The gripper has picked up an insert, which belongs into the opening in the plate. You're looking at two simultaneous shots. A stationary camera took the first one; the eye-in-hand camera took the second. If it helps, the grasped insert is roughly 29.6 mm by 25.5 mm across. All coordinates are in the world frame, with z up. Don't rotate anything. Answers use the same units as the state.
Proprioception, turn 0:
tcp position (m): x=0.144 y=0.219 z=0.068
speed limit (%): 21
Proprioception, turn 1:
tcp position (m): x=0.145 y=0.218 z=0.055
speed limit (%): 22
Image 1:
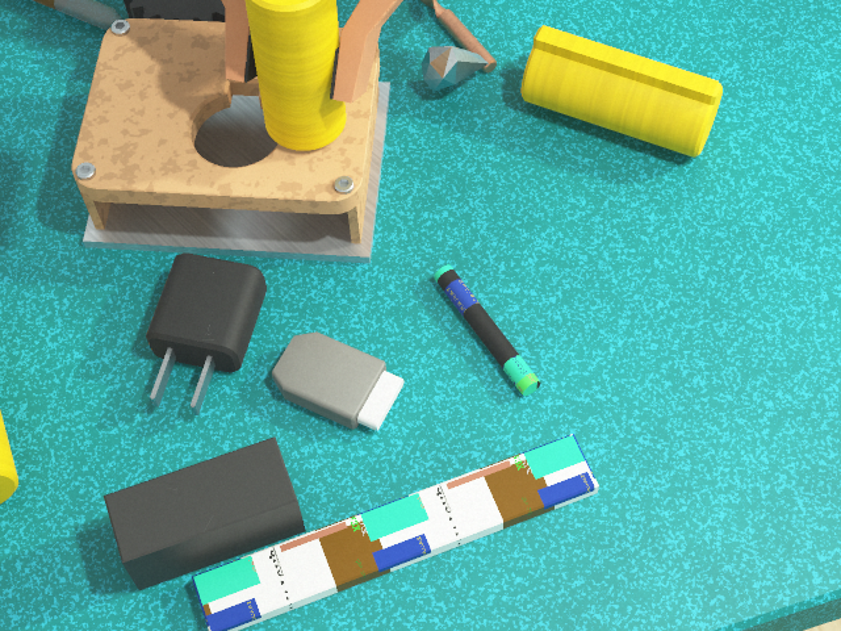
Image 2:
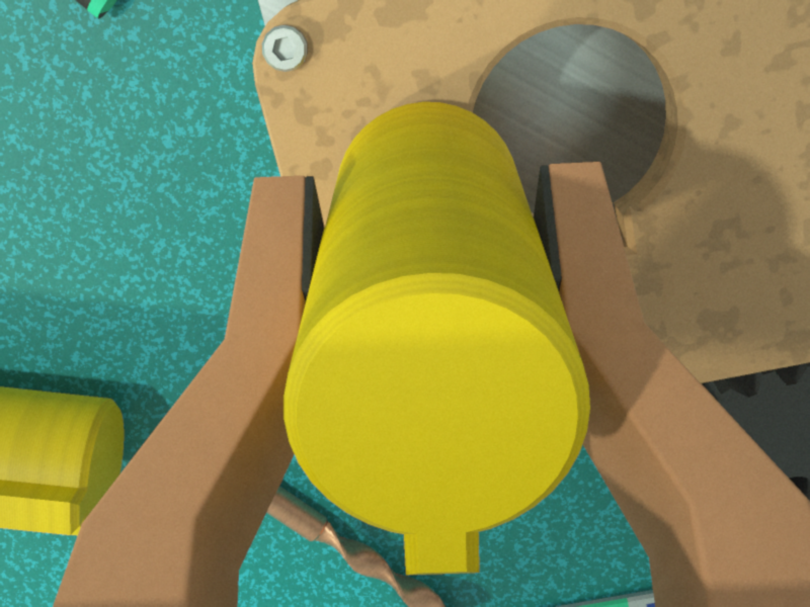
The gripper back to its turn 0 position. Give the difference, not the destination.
x=-0.001 y=0.001 z=0.013
